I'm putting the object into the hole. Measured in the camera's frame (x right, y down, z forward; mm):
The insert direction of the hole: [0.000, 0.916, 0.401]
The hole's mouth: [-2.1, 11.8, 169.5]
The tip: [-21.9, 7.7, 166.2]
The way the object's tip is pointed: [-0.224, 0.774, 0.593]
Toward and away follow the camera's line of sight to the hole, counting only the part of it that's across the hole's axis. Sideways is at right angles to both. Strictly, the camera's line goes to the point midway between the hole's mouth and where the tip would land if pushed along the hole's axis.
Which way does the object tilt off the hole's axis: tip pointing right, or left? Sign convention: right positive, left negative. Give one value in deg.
-12
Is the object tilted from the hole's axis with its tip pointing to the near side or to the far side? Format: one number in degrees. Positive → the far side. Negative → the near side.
15
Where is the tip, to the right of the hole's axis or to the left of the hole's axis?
left
